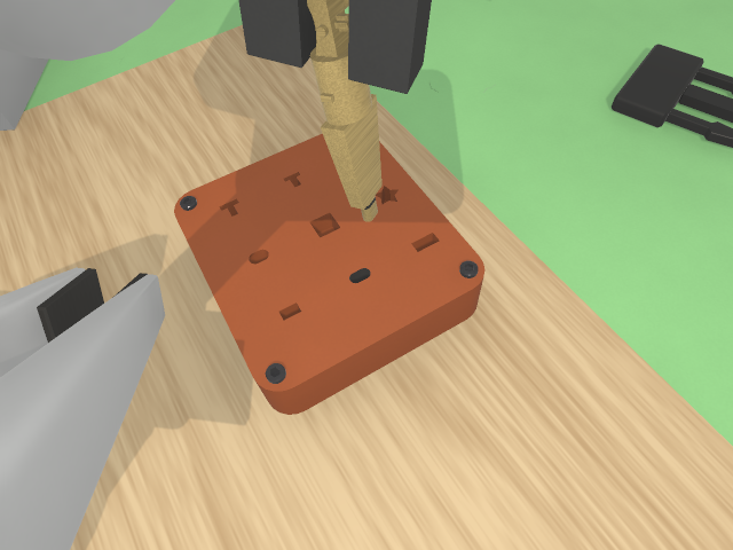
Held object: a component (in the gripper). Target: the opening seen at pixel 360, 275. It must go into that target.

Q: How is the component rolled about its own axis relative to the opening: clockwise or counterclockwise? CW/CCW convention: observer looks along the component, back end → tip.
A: Counterclockwise

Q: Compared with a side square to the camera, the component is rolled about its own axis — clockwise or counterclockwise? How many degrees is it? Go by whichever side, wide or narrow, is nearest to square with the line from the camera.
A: 35 degrees clockwise

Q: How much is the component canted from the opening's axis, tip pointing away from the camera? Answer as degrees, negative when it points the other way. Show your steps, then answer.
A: If it were straight, the component would be seen about 40° from end-on
It's seen about 50° from end-on
Its back end leans 50 - 40 = 10° farther from the camera, so its tip points closer to the camera
Final answer: -10

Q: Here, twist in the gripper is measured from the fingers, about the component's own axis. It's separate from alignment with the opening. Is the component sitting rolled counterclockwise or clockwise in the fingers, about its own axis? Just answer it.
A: Clockwise

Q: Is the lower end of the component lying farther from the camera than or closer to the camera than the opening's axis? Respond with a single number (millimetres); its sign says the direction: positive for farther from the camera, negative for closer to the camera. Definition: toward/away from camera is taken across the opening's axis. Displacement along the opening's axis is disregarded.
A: 12.2

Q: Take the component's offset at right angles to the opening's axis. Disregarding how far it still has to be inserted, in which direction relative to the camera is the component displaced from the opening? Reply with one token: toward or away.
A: away

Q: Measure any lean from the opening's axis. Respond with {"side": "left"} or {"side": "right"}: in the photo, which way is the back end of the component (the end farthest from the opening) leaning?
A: {"side": "left"}

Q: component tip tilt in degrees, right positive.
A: 5

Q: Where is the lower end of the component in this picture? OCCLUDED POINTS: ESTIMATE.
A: (370, 215)

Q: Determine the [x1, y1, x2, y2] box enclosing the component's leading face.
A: [363, 209, 377, 222]

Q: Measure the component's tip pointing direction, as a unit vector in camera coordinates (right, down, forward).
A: [0.16, 0.68, 0.72]

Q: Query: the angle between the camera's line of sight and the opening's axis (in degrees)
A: 33

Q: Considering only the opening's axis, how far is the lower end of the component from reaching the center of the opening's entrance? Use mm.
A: 11.1 mm

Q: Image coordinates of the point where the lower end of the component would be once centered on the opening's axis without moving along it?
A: (357, 252)

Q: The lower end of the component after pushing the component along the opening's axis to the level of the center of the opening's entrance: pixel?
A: (372, 239)
